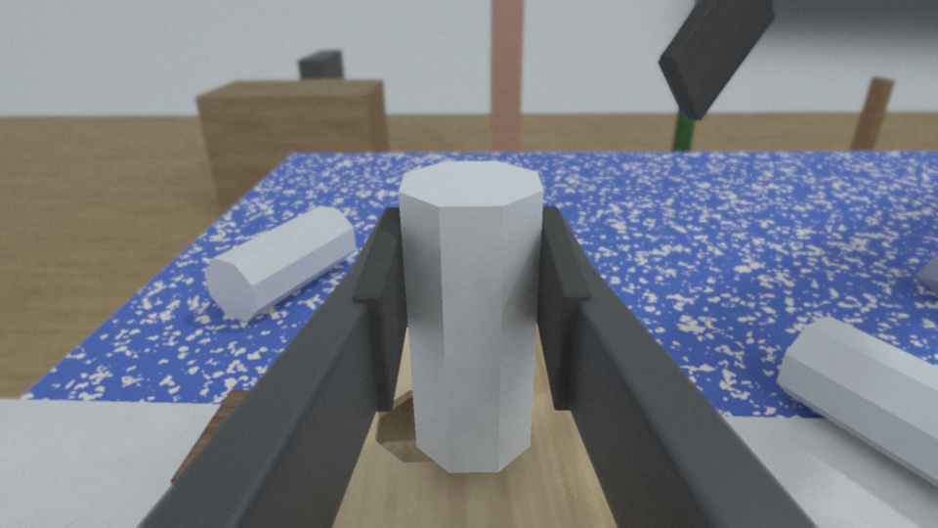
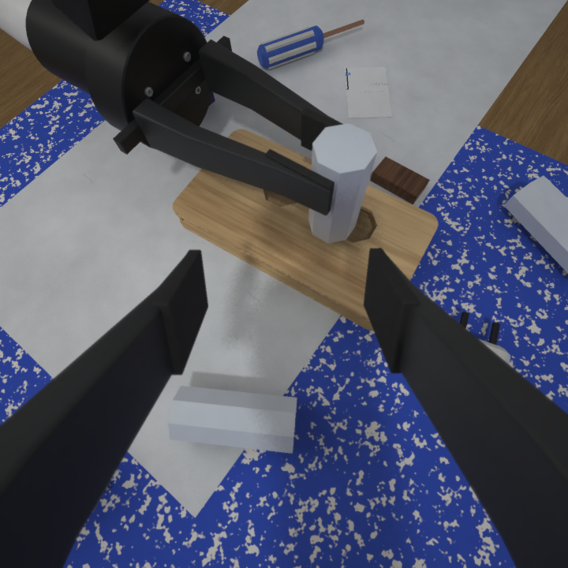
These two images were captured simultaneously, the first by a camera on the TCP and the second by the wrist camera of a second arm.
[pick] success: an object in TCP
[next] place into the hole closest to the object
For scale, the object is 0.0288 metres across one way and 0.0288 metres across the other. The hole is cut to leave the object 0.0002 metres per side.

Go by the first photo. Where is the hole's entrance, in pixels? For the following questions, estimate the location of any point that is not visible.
[427, 422]

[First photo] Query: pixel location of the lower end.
[473, 429]

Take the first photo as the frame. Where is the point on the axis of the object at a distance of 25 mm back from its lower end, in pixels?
[472, 351]

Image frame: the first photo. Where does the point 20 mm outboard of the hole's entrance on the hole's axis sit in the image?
[424, 366]

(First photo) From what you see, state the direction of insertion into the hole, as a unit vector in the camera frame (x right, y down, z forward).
[0.01, 0.89, 0.45]

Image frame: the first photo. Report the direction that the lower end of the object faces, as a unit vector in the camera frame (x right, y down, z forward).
[0.01, 0.89, 0.45]

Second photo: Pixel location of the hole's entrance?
[354, 222]

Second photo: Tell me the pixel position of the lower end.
[331, 222]

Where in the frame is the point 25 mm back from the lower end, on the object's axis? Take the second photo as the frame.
[335, 200]

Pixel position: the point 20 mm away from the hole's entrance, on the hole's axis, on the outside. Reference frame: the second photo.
[358, 205]

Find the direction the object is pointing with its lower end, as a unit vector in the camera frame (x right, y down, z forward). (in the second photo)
[0.04, 0.37, 0.93]

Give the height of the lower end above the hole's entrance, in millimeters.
7.6

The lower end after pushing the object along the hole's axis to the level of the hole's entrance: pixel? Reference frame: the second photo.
[330, 228]

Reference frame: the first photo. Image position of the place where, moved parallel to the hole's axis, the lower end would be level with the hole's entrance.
[473, 450]

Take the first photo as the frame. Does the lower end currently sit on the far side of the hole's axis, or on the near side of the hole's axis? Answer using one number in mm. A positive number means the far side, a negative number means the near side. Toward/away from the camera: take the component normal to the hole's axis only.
-11.6

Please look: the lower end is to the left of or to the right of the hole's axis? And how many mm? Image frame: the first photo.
12.3 mm right
